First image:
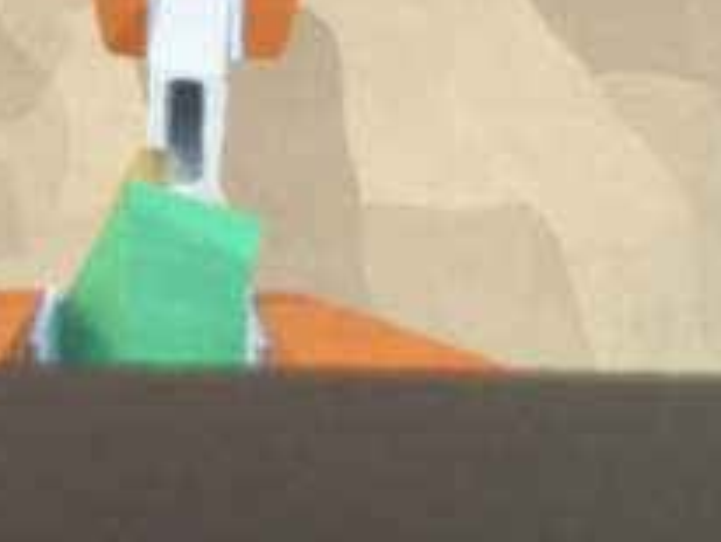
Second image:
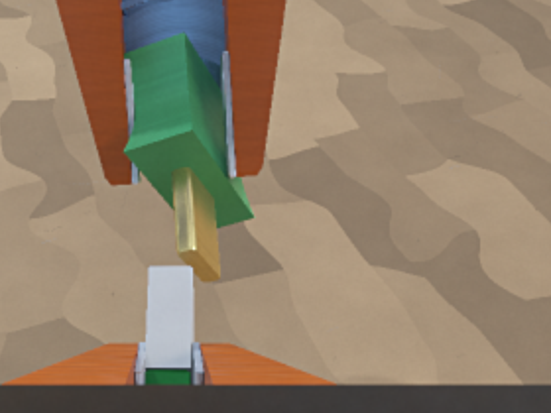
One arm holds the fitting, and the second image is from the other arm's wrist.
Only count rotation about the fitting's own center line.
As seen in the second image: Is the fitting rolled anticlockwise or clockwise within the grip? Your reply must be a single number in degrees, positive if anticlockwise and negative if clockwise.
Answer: 22
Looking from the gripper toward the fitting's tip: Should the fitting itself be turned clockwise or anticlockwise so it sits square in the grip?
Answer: Anticlockwise
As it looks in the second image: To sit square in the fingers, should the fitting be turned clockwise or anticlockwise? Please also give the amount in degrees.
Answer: Clockwise, 22 degrees
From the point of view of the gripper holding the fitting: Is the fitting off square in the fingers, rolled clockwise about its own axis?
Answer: Yes
